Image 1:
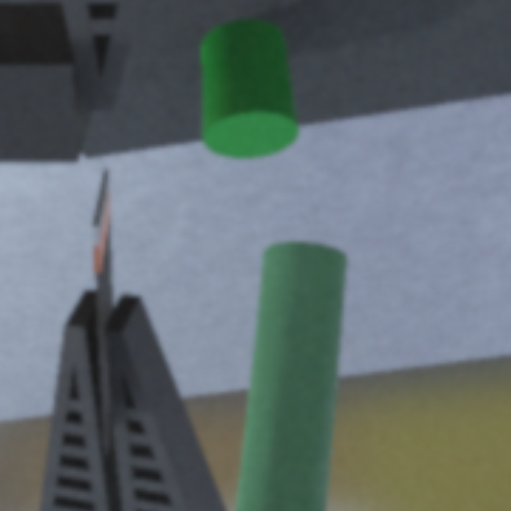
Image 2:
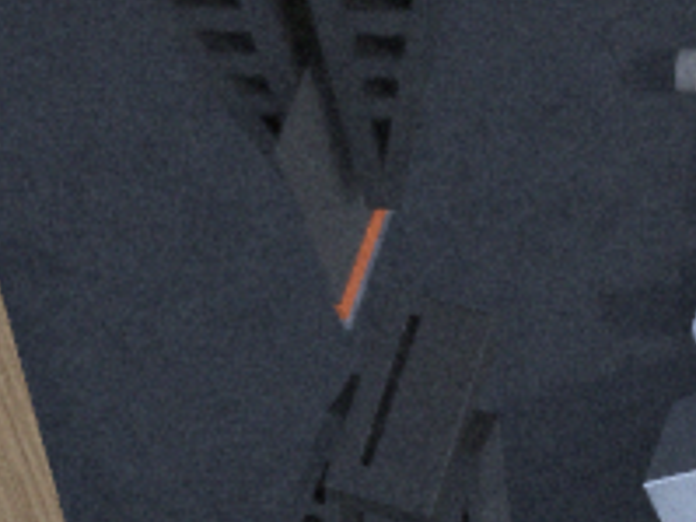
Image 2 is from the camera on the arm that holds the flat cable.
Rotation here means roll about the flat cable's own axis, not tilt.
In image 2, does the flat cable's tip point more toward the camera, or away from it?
away

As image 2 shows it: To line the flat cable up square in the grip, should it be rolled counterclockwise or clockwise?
counterclockwise
